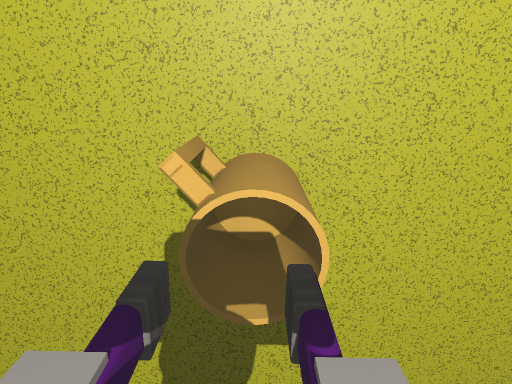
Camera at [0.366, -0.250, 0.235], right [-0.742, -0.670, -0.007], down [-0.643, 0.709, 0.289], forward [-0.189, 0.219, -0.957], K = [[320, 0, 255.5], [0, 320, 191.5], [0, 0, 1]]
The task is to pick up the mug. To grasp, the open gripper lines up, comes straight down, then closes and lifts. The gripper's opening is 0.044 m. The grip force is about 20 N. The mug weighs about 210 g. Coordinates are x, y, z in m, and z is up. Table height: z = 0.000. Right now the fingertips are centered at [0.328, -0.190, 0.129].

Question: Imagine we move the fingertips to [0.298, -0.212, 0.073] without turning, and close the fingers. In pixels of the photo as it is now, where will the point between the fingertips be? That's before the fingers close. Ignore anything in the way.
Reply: [304, 235]

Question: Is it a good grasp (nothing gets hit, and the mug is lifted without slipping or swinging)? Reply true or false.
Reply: true

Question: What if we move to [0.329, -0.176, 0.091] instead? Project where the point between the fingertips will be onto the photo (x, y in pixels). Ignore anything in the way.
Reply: [215, 260]

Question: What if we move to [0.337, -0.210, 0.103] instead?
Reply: [247, 212]

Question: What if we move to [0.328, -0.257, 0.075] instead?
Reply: [326, 137]
